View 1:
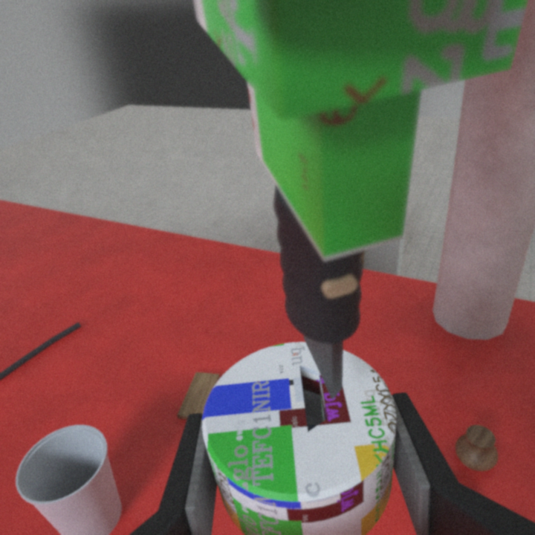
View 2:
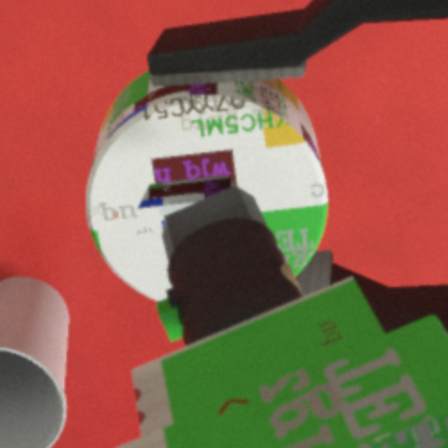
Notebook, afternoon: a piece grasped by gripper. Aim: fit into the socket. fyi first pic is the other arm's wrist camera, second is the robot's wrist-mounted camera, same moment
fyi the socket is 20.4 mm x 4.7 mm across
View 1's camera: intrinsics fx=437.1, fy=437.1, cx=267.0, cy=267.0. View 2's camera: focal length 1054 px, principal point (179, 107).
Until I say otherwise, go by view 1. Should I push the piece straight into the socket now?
Not yet. Tilt the piece's rear end 9° to the far side, pivoting on its tip. Turn it 14° clockwise, as seen from its rear end. Move the piece 2.9 mm left and 2.8 mm to the far side. Then guide it straight in.
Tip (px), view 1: (323, 366)
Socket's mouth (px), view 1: (313, 394)
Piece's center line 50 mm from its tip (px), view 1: (316, 156)
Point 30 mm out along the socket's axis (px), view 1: (304, 292)
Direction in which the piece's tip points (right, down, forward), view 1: [0.10, 0.75, 0.66]
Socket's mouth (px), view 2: (190, 191)
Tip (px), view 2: (204, 207)
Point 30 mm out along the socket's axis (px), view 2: (186, 277)
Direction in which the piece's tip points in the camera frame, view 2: [-0.13, -0.35, 0.93]
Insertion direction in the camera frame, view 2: [0.03, -0.37, 0.93]
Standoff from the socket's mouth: 12.1 mm
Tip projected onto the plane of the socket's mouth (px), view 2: (204, 176)
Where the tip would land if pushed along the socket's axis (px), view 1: (325, 403)

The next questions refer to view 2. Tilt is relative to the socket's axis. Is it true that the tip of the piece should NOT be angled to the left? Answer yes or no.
yes

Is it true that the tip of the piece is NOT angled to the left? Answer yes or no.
no
